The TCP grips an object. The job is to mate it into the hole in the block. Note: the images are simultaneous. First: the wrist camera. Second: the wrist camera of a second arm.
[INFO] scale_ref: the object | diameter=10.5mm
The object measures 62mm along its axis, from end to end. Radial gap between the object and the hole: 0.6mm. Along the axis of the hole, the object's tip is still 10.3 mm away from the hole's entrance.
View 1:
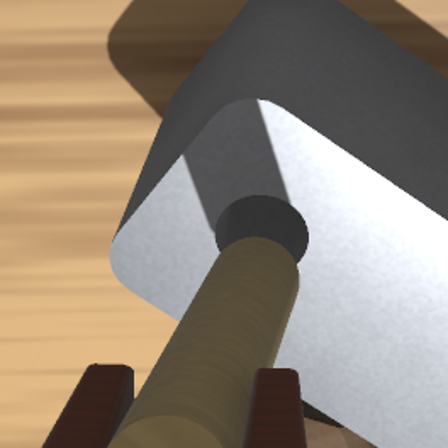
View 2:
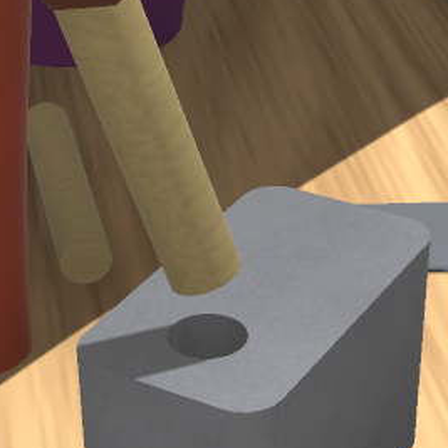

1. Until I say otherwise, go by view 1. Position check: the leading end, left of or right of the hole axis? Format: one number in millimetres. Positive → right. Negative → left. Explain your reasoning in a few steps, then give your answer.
Leading end at (255, 280), hole at (261, 236)
Gap along the axis ≈ 10.3 mm
Pushed straight in, it lands at (265, 235)
Its miss has a component of 3.7 px right
Scale that way ≈ 8.08 px/mm
Offset = 3.7 / 8.08 = 0.5 mm
Final answer: 0.5
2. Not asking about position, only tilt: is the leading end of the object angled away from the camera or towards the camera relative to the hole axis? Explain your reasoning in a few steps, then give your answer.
If it were straight, the object would be seen about 33° from end-on
It's seen about 16° from end-on
Its tail end leans 33 - 16 = 17° towards the camera, so its leading end points away from the camera
Final answer: away
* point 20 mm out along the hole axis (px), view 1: (239, 327)
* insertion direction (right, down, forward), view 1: [-0.02, -0.37, 0.93]
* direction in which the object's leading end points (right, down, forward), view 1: [-0.05, -0.07, 1.00]
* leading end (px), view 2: (205, 272)
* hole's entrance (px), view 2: (207, 335)
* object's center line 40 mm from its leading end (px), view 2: (102, 20)
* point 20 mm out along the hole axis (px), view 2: (205, 214)
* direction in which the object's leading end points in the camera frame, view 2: [0.35, 0.74, 0.57]
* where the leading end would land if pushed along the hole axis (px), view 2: (206, 334)
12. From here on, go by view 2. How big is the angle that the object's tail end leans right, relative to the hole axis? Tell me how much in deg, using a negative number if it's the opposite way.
-18
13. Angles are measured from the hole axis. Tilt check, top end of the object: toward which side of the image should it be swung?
Right
